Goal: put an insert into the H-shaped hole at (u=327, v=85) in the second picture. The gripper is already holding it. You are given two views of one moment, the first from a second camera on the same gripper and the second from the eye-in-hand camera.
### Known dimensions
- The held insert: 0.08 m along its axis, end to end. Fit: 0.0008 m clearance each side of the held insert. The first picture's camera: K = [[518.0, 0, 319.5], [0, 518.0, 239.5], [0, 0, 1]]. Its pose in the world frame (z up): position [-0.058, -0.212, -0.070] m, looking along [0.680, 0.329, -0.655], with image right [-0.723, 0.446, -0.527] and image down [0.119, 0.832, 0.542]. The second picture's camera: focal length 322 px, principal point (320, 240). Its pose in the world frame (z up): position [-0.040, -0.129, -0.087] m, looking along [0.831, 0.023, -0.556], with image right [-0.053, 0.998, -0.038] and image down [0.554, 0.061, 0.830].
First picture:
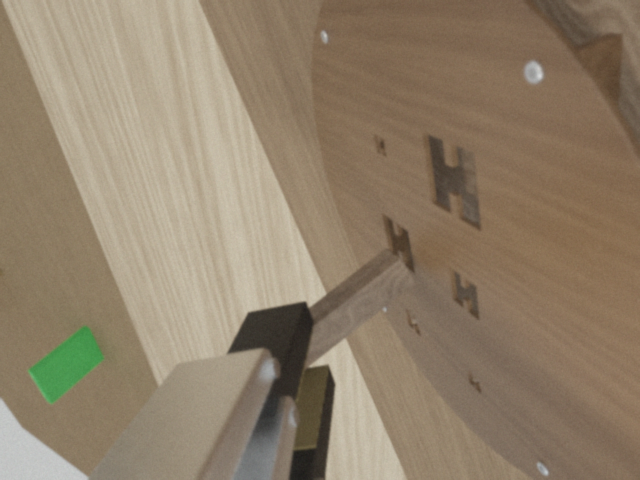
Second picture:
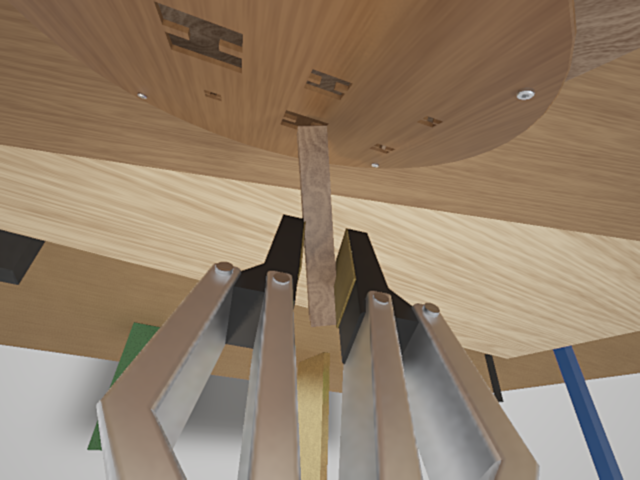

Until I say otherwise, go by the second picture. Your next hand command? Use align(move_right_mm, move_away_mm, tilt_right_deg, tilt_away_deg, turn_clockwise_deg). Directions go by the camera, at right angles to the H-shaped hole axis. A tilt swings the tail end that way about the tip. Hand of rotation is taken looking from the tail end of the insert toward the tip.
align(2.3, -29.0, -16, -4, 8)
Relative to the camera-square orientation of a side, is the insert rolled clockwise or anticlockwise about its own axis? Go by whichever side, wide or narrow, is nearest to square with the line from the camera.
clockwise
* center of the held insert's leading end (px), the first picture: (401, 264)
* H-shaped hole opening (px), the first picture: (464, 293)
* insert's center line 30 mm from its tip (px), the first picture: (333, 317)
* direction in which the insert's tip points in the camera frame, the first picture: [0.79, -0.61, 0.07]
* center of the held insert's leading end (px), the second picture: (311, 129)
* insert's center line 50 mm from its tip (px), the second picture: (318, 251)
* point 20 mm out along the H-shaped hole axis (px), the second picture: (314, 146)
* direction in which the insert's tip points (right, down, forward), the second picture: [-0.06, -1.00, -0.06]
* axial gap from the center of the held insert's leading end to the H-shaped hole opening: 0.47 cm
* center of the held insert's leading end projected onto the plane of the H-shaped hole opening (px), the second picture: (313, 118)
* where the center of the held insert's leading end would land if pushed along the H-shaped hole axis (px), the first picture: (412, 259)
